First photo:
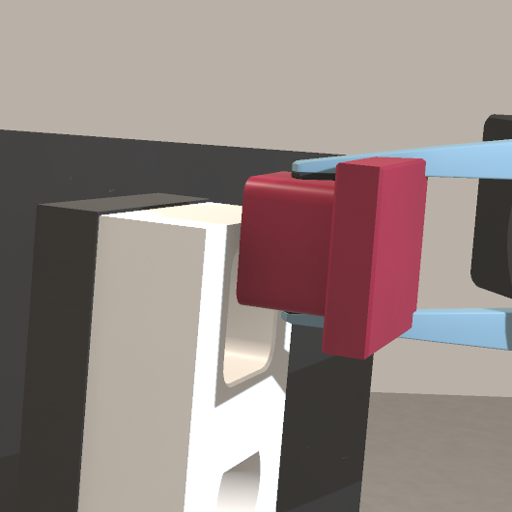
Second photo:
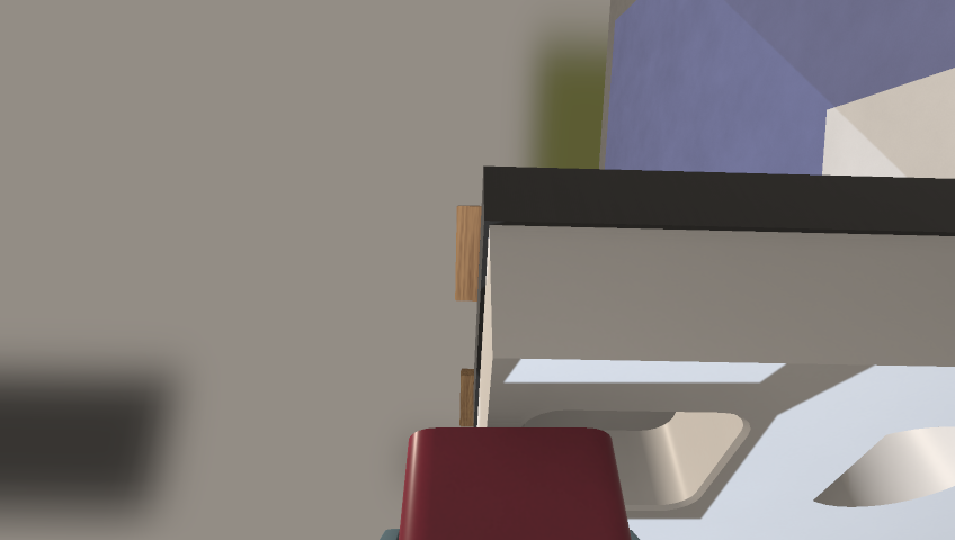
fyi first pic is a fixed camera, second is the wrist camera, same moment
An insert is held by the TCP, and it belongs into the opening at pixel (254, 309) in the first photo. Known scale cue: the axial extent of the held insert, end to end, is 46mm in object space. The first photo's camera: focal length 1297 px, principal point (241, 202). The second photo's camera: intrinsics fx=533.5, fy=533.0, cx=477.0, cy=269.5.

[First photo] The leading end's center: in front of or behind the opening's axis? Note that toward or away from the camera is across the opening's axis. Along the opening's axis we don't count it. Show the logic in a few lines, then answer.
The first photo: leading end at (263, 236), opening at (254, 309)
The second photo: leading end at (507, 475), opening at (618, 467)
Let g be the gap along the axis, d the offset away from the first photo's camera, and s the offset downward in the first photo
s ≈ -24.0 mm
In the first photo it looks -0.6 mm out along the axis: 0.94 g + 0.35 d + 0.01 s = -0.6
In the second photo it looks -1.1 mm out along the axis: 0.91 g - 0.38 d + 0.18 s = -1.1
Solving: g = 1.5 mm, d = -5.0 mm
=> in front
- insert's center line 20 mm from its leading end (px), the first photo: (321, 243)
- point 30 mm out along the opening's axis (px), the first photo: (341, 322)
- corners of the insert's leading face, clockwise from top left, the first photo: (244, 177), (289, 170), (280, 289), (235, 307)
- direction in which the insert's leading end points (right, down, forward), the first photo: [-0.92, -0.11, 0.36]
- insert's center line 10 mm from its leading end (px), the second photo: (509, 522)
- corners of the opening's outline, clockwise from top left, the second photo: (527, 412), (757, 416), (687, 509), (510, 507)
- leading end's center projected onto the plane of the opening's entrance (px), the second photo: (506, 468)
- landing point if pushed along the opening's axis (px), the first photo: (258, 235)

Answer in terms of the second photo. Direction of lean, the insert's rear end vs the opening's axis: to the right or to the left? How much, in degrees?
0 degrees

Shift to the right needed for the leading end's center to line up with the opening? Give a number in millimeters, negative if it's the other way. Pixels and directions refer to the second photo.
24.3

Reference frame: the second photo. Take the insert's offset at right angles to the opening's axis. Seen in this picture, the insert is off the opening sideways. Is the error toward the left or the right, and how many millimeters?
Toward the left, 24.3 mm
